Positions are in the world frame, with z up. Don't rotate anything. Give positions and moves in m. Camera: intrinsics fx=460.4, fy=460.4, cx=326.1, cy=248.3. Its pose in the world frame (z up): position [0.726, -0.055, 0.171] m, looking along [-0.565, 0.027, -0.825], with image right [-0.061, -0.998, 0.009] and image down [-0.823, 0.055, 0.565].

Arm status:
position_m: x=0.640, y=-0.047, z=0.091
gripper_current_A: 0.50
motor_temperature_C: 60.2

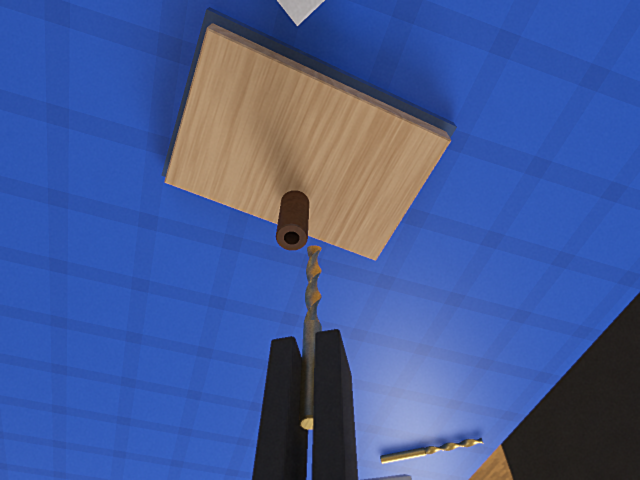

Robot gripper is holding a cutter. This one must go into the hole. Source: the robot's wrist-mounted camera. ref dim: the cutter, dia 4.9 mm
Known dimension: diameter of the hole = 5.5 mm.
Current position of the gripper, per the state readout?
x=0.640, y=-0.047, z=0.091

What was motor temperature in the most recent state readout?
60.2 C

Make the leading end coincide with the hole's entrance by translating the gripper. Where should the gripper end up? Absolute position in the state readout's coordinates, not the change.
x=0.640, y=-0.039, z=0.083

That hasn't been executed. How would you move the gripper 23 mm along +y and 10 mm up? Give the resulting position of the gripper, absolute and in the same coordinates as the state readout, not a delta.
x=0.640, y=-0.024, z=0.101
